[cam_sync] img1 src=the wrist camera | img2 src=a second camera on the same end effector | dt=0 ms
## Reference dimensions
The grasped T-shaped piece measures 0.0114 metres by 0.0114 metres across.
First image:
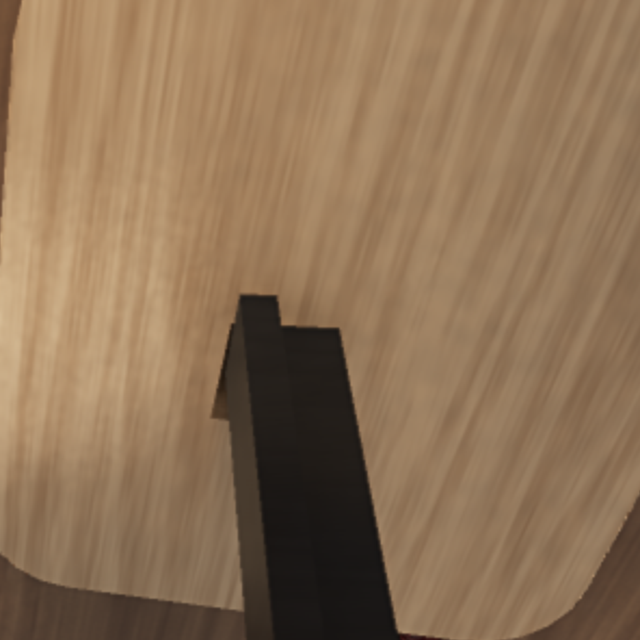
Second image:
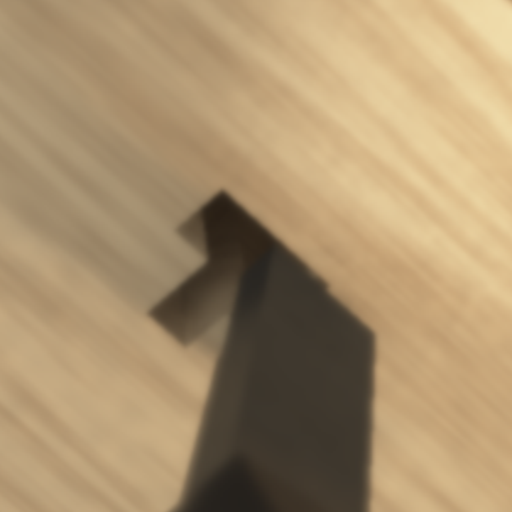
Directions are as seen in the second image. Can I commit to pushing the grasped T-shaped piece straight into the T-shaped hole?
Not yet. Swing the grasped T-shaped piece's tail end 8.4° right and 5.4° to the far side, pivoting on its tip. Roll it 3.4° clockwise, as seen from its tail end. Move the grasped T-shaped piece 4.1 mm left and 4.7 mm to the near side. Then slide it straight in.
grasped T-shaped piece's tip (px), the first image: (284, 337)
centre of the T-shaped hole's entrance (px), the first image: (277, 379)
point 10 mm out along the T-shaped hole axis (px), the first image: (282, 432)
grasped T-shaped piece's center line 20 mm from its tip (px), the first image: (303, 474)
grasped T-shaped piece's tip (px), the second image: (277, 330)
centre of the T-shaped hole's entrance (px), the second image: (220, 285)
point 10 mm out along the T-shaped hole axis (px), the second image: (227, 339)
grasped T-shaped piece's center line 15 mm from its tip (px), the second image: (263, 407)
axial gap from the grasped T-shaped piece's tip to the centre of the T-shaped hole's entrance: 1.0 mm
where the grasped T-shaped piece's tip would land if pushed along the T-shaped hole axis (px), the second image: (276, 325)
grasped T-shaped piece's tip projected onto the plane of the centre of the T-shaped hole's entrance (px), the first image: (283, 332)
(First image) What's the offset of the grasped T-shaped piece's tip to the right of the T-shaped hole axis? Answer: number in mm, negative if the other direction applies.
+1.3
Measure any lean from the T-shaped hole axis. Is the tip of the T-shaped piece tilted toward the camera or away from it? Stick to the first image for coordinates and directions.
toward
